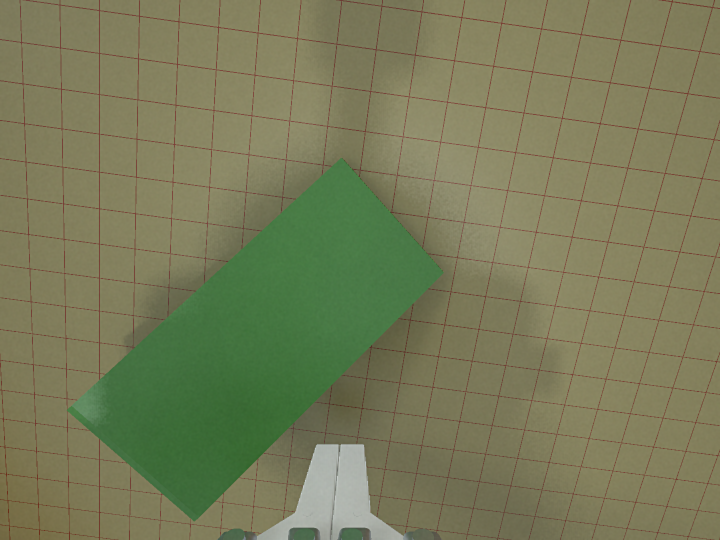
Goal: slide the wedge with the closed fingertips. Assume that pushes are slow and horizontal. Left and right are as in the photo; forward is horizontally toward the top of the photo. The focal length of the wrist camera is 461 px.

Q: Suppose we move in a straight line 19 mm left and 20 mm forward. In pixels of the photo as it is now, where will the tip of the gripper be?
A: [271, 399]

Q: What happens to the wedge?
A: It slides along with almost no turn.
